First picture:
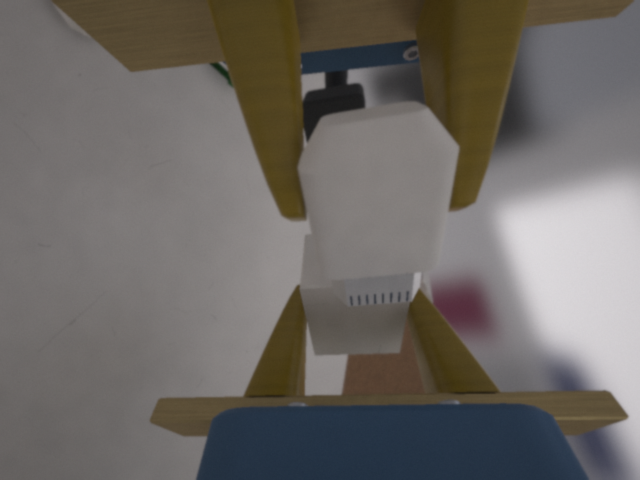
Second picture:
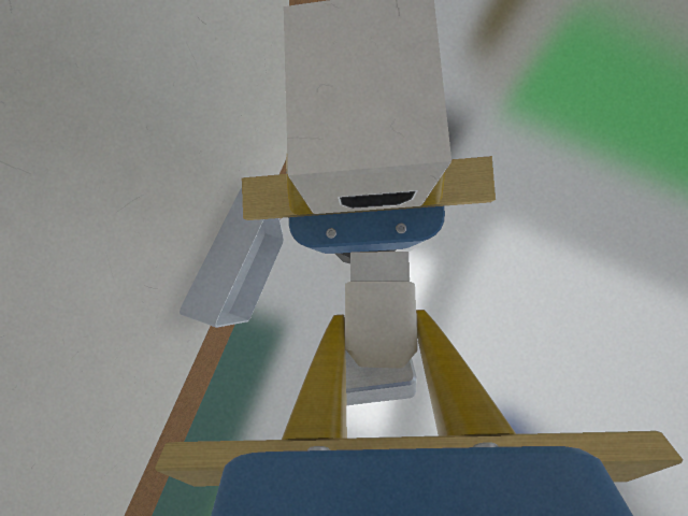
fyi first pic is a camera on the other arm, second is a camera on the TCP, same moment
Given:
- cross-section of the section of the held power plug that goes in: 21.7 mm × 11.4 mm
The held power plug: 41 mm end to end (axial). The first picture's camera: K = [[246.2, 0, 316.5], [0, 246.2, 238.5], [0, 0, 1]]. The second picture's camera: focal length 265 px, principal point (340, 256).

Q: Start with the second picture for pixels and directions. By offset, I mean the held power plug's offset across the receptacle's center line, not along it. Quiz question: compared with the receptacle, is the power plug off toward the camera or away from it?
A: Away from it
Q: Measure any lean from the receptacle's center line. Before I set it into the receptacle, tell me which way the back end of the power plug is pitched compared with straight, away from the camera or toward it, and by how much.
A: Toward the camera by 2°
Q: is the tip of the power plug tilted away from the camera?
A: yes
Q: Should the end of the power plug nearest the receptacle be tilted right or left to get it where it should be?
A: left
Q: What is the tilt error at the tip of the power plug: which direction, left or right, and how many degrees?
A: Right, 3°
